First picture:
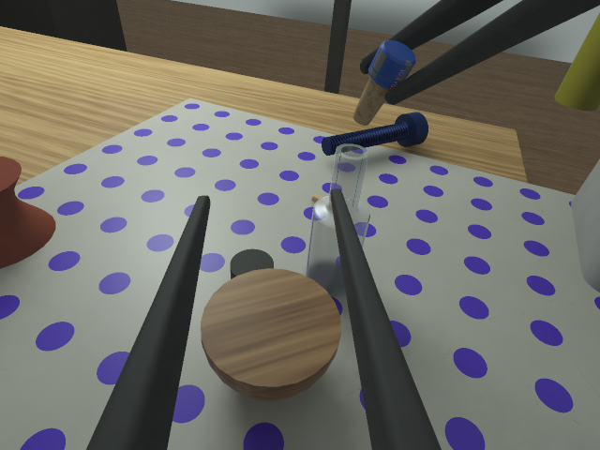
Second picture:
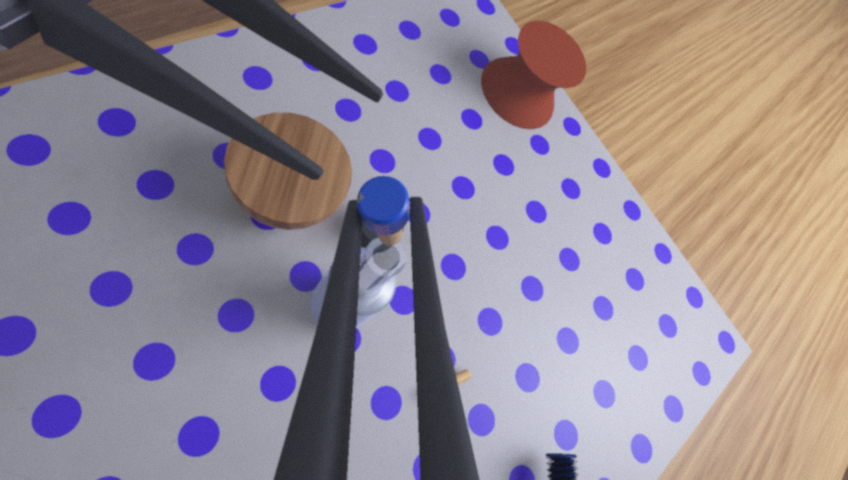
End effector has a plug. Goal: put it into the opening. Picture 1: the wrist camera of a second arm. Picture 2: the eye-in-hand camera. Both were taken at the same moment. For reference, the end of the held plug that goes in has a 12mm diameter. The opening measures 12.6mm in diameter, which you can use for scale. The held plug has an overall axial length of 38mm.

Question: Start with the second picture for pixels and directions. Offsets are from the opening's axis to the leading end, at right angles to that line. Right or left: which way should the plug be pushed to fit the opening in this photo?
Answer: It should be pushed to the right.
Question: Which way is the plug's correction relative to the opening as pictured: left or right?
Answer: Right
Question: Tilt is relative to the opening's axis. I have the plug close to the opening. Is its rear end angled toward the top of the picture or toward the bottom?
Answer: Bottom
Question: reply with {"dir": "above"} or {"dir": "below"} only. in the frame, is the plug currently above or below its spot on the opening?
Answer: {"dir": "above"}
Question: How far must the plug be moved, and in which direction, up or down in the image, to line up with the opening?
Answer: 2.1 mm down
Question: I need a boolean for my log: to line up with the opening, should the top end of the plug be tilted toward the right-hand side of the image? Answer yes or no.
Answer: yes
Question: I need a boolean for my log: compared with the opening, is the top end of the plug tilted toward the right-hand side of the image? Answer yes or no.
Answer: no
